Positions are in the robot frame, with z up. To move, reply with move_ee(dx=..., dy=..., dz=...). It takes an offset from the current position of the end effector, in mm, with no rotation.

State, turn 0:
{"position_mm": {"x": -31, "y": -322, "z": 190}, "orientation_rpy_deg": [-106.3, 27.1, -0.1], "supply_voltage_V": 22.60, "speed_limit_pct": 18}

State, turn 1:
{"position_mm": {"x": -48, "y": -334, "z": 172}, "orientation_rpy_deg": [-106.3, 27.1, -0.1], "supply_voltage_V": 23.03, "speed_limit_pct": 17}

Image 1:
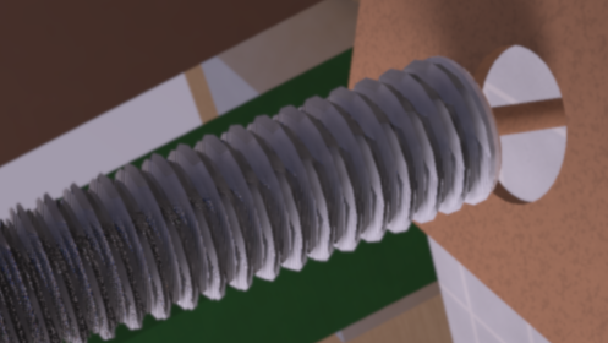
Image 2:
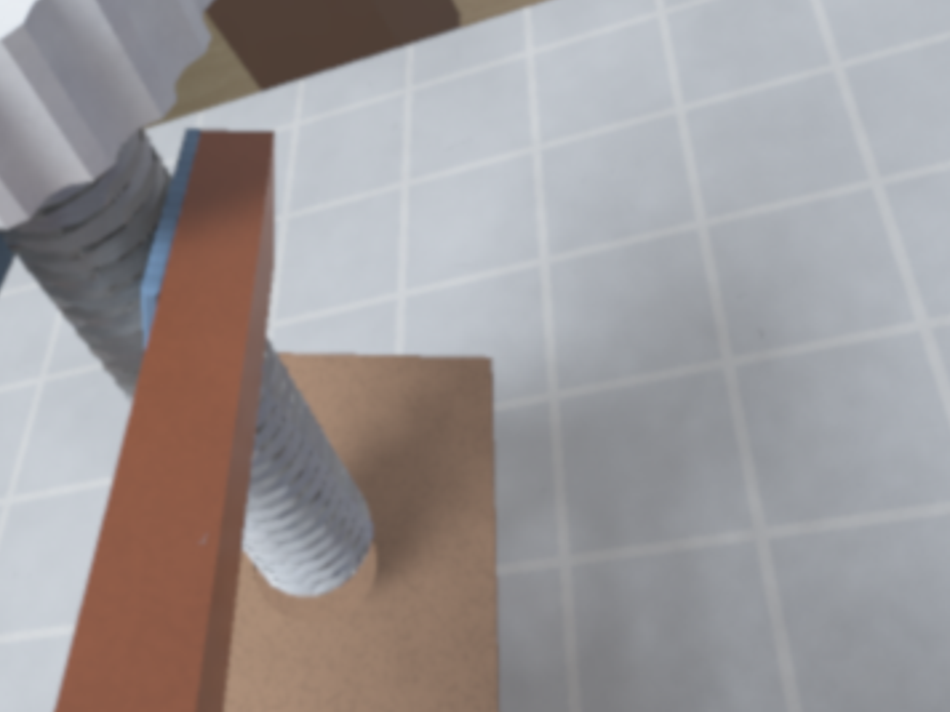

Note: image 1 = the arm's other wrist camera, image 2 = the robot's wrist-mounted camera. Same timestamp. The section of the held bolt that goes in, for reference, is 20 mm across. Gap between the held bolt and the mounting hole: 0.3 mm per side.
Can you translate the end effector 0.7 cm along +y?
move_ee(dx=0, dy=7, dz=0)
